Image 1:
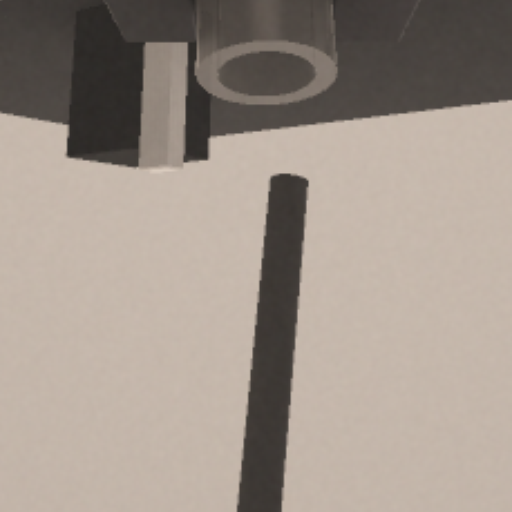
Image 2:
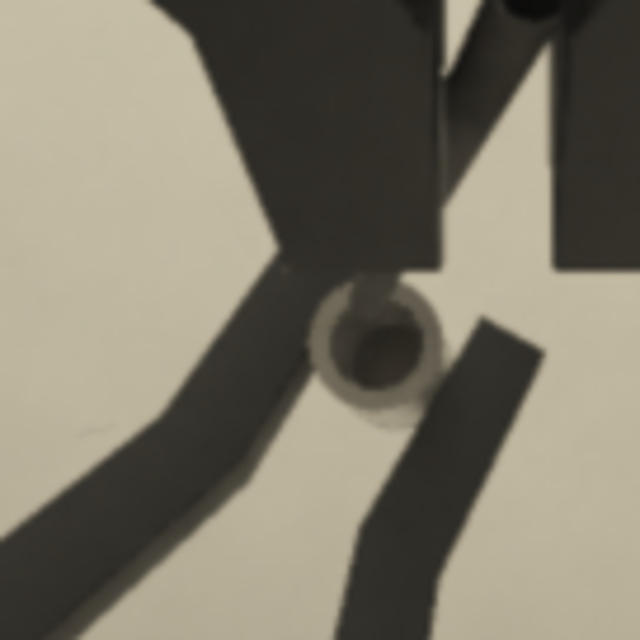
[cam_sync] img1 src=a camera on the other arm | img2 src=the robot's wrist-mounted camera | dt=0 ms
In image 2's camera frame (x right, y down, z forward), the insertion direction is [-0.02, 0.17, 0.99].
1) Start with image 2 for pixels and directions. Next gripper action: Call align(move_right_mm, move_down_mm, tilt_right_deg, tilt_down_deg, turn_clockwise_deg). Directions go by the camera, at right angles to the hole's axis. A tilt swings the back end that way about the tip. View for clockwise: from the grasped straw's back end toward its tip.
align(0.4, 3.6, -8, -1, 0)
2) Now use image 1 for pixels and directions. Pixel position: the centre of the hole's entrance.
[266, 74]
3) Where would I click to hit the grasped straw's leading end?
[289, 180]
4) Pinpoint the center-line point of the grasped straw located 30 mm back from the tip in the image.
[261, 481]
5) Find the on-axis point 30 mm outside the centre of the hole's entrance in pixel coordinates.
[275, 349]
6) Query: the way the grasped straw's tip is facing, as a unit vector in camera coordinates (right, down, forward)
[0.09, -0.87, 0.48]
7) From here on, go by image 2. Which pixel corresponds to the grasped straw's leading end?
[365, 301]
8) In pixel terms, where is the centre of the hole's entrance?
[376, 343]
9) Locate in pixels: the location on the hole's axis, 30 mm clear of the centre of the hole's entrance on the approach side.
[354, 315]
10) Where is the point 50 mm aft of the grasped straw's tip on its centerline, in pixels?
[395, 244]
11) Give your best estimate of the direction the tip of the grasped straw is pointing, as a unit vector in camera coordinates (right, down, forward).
[-0.15, 0.15, 0.98]
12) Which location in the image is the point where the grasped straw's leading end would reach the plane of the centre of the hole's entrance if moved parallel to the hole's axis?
[373, 312]
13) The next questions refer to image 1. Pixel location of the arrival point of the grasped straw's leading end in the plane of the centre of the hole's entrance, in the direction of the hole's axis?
[285, 86]
